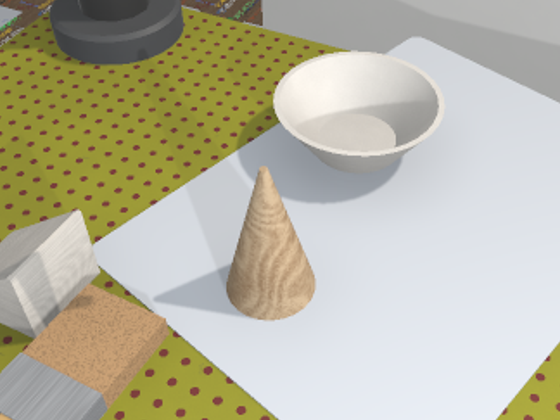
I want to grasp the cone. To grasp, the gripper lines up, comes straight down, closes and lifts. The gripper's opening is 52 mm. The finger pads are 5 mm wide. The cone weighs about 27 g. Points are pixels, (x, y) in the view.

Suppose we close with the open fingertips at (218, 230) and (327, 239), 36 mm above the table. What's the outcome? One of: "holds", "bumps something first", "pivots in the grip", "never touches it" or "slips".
holds
